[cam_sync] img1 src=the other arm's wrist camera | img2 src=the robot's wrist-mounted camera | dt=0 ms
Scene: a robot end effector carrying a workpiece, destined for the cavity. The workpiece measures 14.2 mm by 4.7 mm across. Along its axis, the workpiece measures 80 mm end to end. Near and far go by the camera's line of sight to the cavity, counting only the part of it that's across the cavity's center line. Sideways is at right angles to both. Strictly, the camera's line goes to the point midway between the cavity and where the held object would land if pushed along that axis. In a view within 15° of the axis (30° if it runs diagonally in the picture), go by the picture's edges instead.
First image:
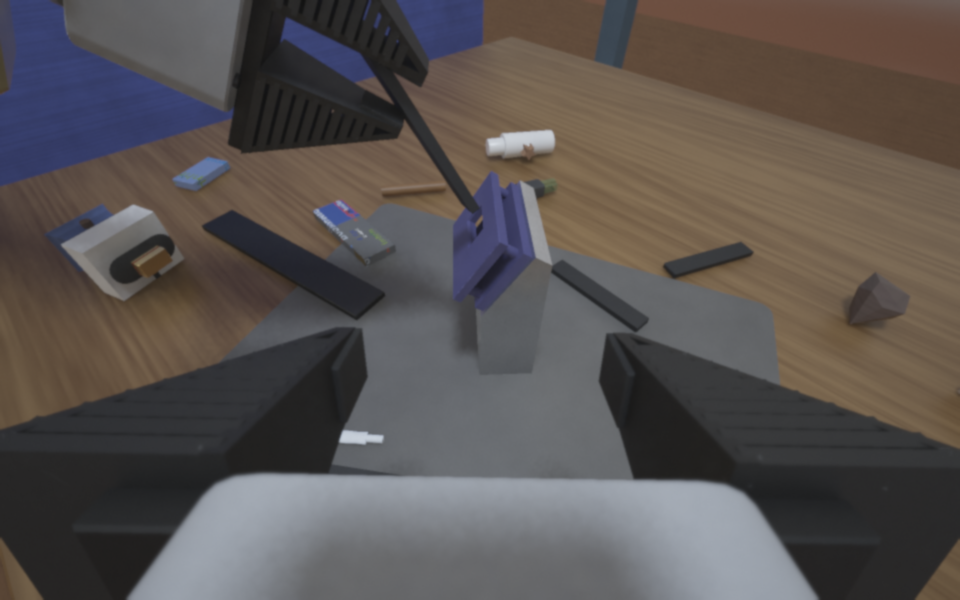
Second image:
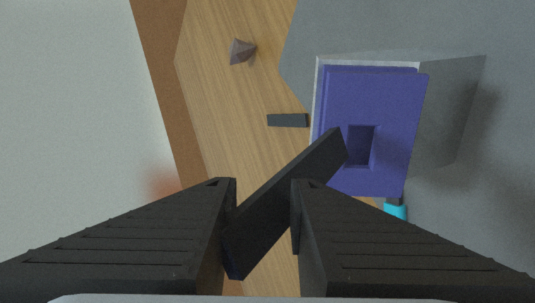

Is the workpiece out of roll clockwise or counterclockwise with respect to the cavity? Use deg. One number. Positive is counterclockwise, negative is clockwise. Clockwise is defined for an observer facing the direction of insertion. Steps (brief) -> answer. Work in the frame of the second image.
Across its tip, its midline runs from (335, 128) to (344, 155)
Matched to the cavity, that would run from (341, 128) to (338, 155)
So it's rolled about 25° counterclockwise
Final answer: 25

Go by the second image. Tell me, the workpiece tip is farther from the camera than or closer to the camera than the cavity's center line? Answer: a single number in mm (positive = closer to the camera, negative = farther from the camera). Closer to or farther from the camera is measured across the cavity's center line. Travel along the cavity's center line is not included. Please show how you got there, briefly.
The second image: tip at (339, 142), cavity at (361, 148)
The first image: tip at (470, 206), cavity at (474, 224)
Let g be the gap along the axis, d the offset away from the second image's camera, and s the offset to the right in the second image
s ≈ -7.0 mm
In the second image it looks -6.6 mm out along the axis: 0.48 g + 0.88 d + 0.04 s = -6.6
In the first image it looks 5.2 mm out along the axis: 0.94 g + 0.34 d + 0.01 s = 5.2
Solving: g = 10.2 mm, d = -12.8 mm
Final answer: 12.8

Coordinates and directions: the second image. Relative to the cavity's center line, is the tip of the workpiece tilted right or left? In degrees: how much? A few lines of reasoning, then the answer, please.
Tip at (339, 142)
50 mm back along its center line: (283, 198)
If it were straight, that would be at (369, 211)
The difference has a component of 71.8 px left
At about 3.28 px/mm, that's 71.8 / 3.28 = 21.9 mm
Its tail end leans asin(21.9 / 50) = 26° that way, so its tip points right
Final answer: 26° right

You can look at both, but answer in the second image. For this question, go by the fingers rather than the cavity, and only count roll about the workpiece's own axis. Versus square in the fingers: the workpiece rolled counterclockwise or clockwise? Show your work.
Across its tip, its midline runs from (335, 128) to (344, 155)
Square in the fingers, that would run from (341, 128) to (338, 155)
So it's rolled about 25° counterclockwise
Final answer: Counterclockwise

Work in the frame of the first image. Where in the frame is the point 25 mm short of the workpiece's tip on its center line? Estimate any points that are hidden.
(443, 165)

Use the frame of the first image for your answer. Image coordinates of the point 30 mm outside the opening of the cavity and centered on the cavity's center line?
(422, 199)

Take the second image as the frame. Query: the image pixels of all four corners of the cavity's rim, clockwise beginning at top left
(350, 126), (378, 127), (370, 169), (344, 169)

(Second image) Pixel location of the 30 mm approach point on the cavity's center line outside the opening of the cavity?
(378, 181)

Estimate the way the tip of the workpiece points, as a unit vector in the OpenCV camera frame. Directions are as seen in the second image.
[0.52, -0.37, 0.77]

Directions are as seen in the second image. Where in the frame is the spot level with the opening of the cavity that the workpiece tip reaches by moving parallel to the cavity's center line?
(336, 133)

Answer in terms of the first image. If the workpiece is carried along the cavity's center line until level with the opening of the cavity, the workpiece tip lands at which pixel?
(488, 215)
